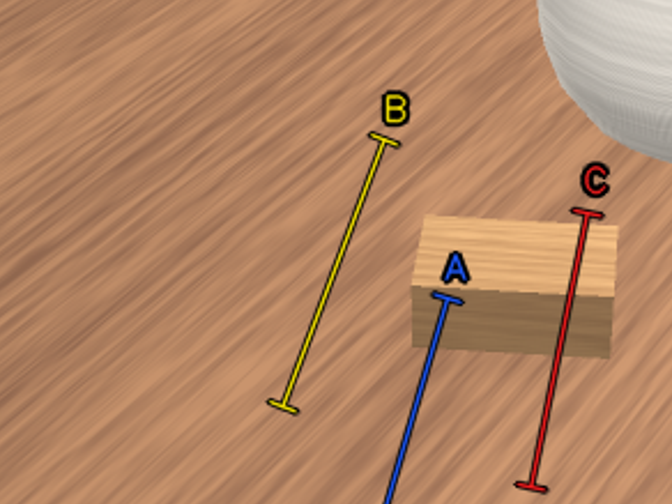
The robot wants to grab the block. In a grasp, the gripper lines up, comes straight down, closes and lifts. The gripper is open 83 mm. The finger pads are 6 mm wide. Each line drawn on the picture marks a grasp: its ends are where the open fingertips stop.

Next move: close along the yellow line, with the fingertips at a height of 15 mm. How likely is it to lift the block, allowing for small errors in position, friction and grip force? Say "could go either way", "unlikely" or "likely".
unlikely
